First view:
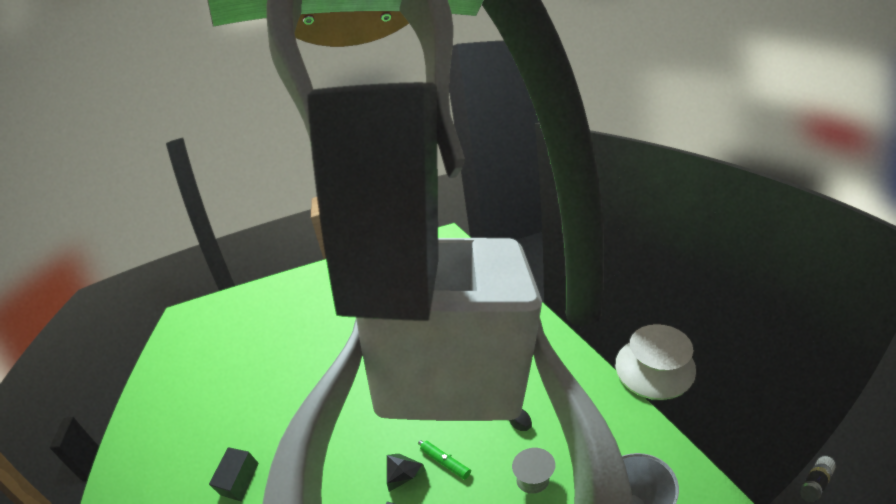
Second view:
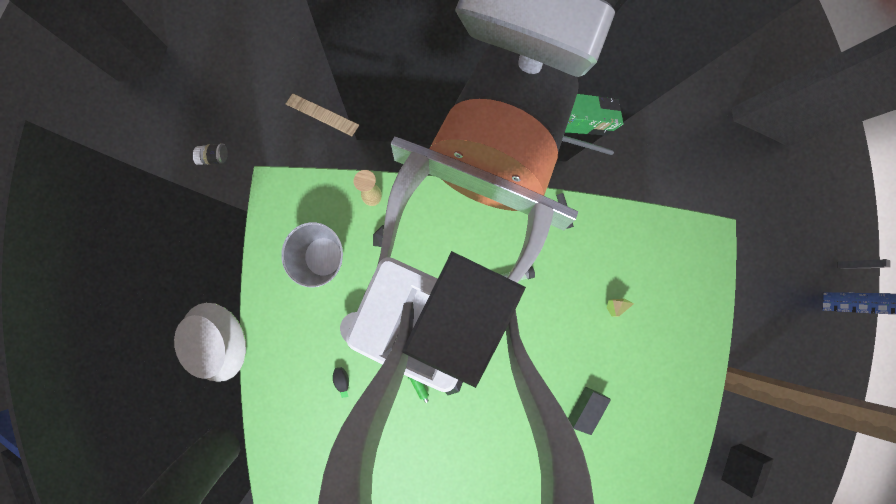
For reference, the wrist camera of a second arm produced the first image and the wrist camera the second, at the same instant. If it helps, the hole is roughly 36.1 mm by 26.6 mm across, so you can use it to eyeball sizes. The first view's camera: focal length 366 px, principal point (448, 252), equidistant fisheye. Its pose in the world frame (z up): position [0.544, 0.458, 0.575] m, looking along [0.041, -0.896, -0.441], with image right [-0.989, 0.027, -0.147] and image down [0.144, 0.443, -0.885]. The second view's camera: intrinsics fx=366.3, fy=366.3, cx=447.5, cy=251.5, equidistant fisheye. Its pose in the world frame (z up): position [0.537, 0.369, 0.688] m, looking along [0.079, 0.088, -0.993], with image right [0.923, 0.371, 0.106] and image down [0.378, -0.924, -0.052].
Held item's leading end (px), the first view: (393, 287)
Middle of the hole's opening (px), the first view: (436, 261)
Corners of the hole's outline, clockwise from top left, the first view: (405, 240), (472, 240), (477, 289), (392, 288)
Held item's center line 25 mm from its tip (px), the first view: (387, 212)
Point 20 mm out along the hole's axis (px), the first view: (436, 208)
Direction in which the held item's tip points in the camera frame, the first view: [0.00, 0.90, 0.44]
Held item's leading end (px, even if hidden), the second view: (462, 310)
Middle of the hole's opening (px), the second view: (421, 333)
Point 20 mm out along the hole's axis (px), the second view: (416, 338)
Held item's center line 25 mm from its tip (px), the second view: (462, 313)
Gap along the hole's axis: 0 mm
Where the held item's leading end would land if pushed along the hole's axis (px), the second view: (462, 310)
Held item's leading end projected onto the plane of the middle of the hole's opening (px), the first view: (393, 288)
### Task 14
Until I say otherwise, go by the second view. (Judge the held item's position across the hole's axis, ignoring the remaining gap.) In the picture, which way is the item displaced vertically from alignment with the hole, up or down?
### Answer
Up
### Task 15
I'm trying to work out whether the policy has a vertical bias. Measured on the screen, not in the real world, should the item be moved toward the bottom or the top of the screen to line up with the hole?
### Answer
Bottom
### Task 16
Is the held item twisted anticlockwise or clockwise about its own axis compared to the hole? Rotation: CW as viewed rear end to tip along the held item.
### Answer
Clockwise
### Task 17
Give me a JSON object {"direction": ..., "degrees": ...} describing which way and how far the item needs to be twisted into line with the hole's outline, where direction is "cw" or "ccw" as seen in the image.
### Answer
{"direction": "ccw", "degrees": 1.9}
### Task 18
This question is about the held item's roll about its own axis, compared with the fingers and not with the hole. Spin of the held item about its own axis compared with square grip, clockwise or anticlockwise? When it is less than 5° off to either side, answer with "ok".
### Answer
Clockwise
